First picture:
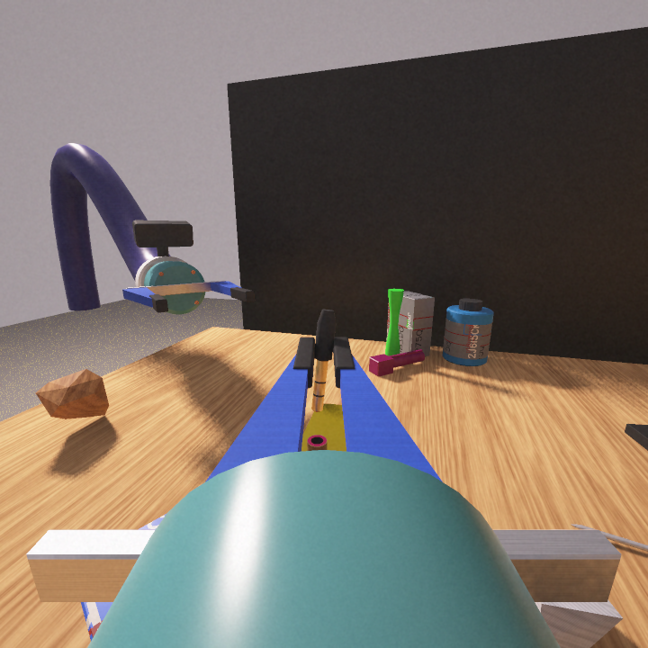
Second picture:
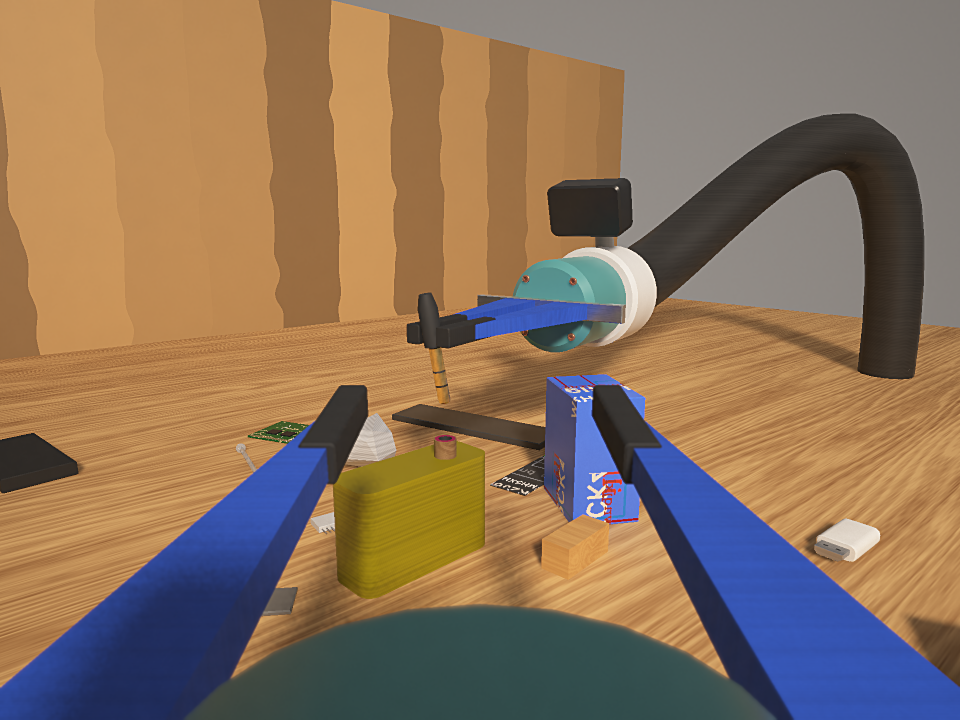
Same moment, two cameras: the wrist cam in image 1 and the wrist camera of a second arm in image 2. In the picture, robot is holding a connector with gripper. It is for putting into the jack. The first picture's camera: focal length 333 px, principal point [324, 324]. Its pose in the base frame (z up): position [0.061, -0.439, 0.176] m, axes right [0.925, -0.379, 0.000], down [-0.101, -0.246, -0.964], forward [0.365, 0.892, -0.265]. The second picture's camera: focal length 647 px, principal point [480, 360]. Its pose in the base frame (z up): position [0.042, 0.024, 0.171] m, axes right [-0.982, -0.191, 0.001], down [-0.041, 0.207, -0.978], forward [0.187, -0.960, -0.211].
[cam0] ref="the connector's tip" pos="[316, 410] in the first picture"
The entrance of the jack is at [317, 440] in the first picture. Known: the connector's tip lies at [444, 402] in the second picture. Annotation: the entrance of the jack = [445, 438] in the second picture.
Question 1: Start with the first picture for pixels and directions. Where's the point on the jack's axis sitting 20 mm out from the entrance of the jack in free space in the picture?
[316, 409]
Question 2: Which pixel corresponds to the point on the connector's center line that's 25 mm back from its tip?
[321, 367]
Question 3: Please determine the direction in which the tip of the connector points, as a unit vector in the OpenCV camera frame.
[-0.11, 0.98, 0.14]
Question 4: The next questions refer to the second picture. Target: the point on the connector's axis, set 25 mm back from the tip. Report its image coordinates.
[436, 355]
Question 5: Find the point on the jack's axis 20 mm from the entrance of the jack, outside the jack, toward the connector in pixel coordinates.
[444, 400]
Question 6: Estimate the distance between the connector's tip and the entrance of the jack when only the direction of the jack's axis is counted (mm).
19.1
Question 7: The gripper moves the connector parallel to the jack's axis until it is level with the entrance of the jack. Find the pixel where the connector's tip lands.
[445, 438]
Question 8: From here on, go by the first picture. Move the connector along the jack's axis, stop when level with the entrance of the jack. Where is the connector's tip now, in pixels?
[317, 440]
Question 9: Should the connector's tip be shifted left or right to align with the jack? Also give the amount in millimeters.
0.0 mm
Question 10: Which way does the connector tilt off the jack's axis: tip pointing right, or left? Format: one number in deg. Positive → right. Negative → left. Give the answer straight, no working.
-6
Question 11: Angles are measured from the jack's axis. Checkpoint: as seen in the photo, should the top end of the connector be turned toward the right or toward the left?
left
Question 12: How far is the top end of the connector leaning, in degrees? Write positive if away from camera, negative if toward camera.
+7°
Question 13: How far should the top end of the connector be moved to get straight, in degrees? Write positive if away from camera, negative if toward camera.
-7°
